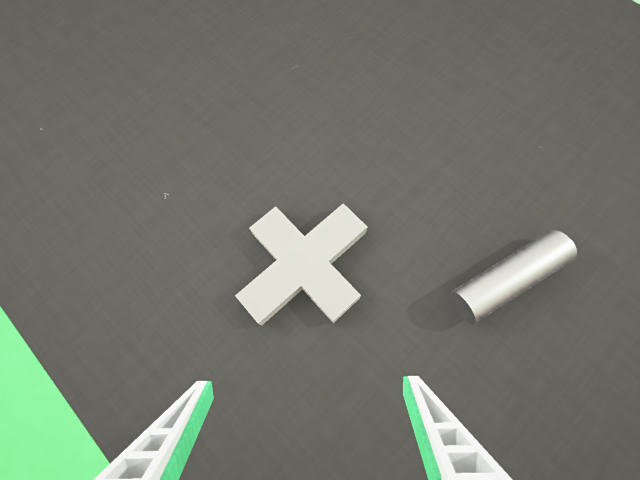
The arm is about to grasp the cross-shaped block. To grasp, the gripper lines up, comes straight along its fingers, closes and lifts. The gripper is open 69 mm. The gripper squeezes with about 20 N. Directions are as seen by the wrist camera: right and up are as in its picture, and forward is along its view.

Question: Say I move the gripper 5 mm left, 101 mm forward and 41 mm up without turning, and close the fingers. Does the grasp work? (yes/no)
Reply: yes

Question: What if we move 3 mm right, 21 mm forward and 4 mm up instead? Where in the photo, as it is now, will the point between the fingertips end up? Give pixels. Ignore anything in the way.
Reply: (315, 358)

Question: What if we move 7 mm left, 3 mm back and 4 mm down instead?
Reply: (286, 402)
